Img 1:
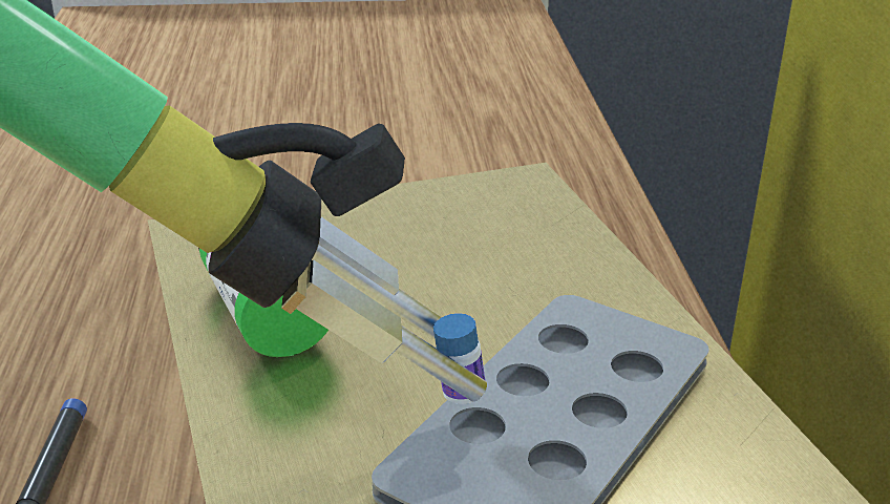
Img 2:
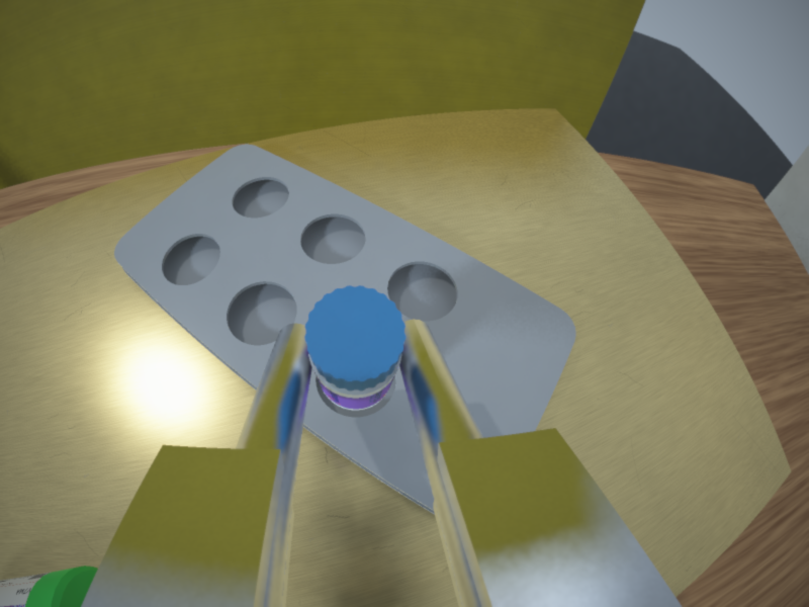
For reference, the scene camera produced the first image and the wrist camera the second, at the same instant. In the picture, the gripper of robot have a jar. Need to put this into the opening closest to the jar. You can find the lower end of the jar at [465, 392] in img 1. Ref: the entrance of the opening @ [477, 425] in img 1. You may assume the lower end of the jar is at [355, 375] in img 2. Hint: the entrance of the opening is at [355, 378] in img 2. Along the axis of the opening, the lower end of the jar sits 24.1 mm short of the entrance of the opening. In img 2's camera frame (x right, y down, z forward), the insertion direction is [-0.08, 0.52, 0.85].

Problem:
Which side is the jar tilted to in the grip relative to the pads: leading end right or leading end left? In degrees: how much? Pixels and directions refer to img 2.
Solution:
0 degrees
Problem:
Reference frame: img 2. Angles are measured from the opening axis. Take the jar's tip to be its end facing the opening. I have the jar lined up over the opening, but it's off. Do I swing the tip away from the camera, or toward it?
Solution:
Toward the camera.
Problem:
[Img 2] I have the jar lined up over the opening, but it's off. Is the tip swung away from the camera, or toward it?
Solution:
Away from the camera.
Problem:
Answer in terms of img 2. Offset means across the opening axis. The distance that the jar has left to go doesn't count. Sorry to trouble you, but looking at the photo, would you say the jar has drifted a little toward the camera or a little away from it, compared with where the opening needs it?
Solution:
toward
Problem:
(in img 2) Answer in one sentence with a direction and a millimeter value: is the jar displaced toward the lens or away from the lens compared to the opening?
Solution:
It is displaced 7.7 mm toward the lens.
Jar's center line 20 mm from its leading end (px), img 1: [460, 364]
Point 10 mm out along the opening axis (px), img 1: [478, 411]
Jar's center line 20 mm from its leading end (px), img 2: [355, 360]
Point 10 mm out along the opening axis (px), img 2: [355, 369]
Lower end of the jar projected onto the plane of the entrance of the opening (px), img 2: [356, 396]
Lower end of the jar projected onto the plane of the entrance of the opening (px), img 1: [464, 425]
